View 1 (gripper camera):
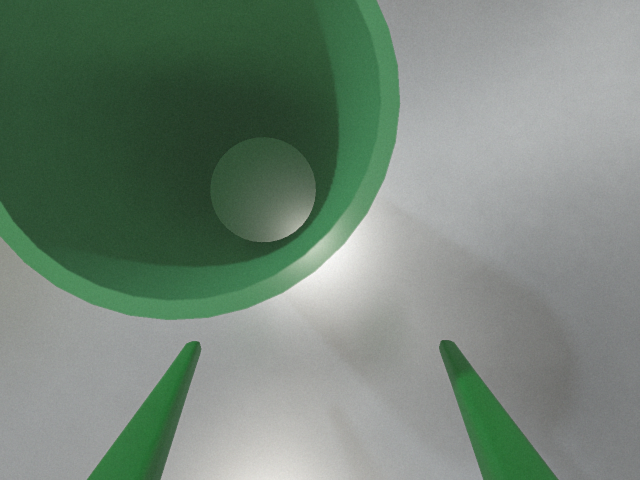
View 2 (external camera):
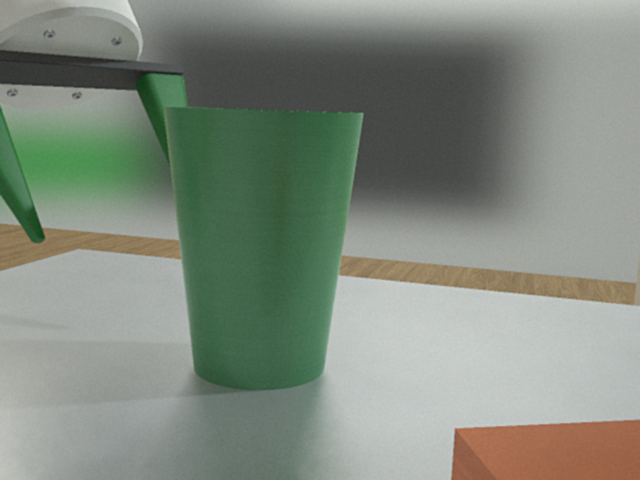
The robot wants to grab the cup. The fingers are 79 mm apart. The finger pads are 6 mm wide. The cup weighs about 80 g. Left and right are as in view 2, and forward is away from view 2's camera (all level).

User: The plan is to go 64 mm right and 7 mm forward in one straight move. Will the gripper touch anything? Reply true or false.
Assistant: true
